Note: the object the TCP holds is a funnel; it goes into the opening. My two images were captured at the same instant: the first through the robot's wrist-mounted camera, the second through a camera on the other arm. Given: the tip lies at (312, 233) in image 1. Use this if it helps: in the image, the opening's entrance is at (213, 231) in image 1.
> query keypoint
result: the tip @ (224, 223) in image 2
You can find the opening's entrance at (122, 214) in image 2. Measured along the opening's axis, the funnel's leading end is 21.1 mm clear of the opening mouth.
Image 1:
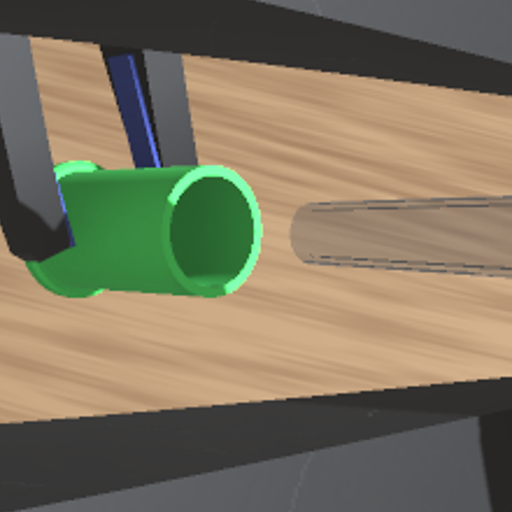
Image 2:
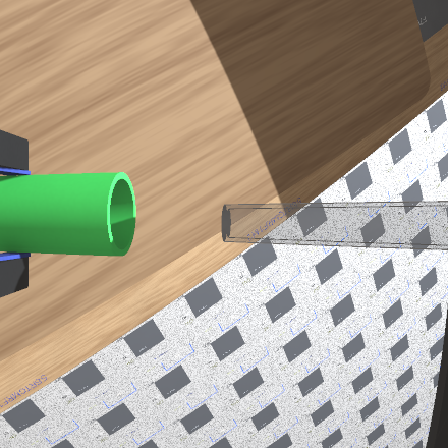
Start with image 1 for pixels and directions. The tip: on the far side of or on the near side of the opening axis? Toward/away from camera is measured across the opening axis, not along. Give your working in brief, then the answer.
Image 1: tip at (312, 233), opening at (213, 231)
Image 2: tip at (224, 223), opening at (122, 214)
Let g be the gap along the axis, d the offset away from image 1's camera, and s the offset downward in image 1
s ≈ 0.0 mm
In image 1 it looks 11.9 mm out along the axis: 0.63 g + 0.78 d = 11.9
In image 2 it looks 19.6 mm out along the axis: 0.94 g + 0.13 d + 0.32 s = 19.6
Solving: g = 21.1 mm, d = -1.8 mm
=> Near side

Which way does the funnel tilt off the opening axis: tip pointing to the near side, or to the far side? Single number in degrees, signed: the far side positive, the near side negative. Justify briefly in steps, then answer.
If it were straight, the funnel would be seen about 43° from end-on
It's seen about 43° from end-on
Its back end leans 43 - 43 = 0°
=> 0
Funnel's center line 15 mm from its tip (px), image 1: (403, 234)
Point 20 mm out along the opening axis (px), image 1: (316, 233)
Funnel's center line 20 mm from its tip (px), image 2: (328, 224)
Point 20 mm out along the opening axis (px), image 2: (219, 214)
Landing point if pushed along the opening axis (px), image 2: (121, 222)
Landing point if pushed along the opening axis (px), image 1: (203, 231)

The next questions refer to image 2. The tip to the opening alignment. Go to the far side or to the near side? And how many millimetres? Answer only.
0.6 mm to the far side
